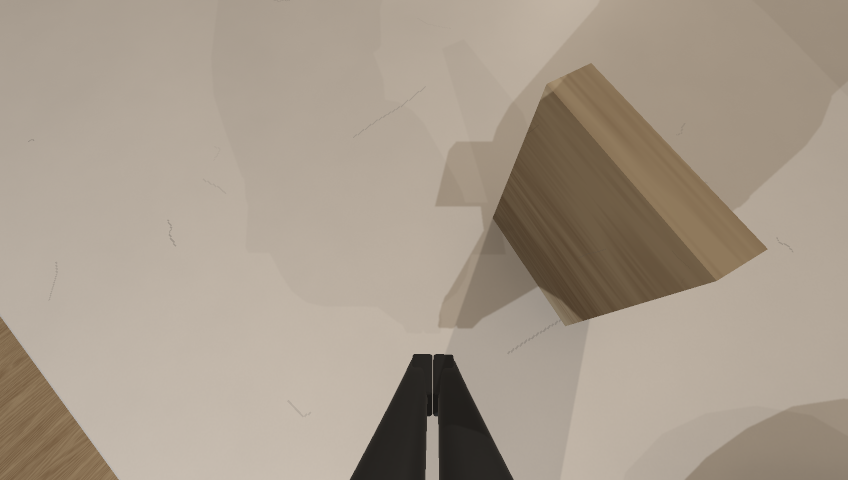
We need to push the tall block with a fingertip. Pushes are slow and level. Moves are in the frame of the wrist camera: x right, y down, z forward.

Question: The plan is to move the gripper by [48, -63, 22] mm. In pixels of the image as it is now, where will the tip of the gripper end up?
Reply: [548, 193]

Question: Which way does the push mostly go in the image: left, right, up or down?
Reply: up

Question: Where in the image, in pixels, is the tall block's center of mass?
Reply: [574, 227]

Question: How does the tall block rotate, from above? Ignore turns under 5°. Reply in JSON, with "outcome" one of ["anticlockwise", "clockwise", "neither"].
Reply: {"outcome": "clockwise"}

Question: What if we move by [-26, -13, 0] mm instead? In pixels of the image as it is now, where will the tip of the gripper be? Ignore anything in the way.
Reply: [358, 326]

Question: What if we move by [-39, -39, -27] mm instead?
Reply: [291, 255]

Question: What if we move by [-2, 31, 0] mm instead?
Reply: [427, 453]
